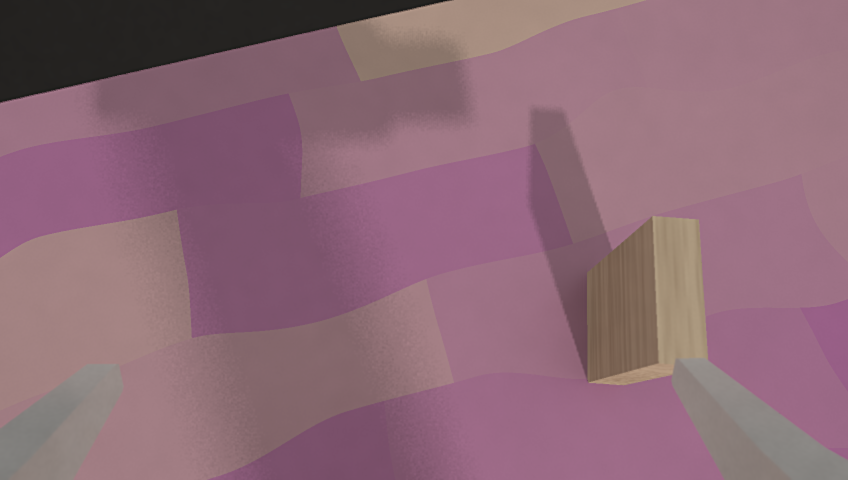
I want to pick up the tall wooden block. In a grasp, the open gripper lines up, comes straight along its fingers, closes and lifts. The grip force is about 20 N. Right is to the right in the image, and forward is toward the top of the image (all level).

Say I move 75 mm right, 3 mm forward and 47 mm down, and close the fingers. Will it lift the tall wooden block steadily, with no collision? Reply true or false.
false
